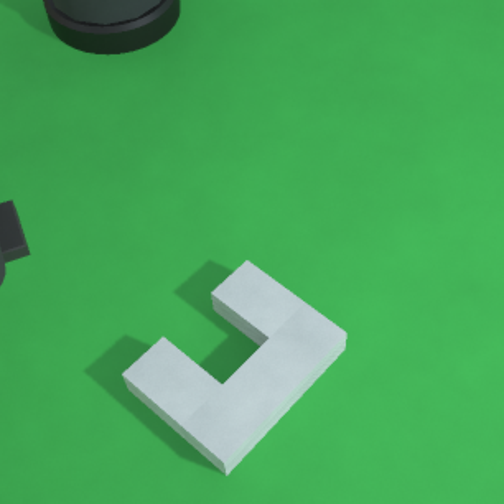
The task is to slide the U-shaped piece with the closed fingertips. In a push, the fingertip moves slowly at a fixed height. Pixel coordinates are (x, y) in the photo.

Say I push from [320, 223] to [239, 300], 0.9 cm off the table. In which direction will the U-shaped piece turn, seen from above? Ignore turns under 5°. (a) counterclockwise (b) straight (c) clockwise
a
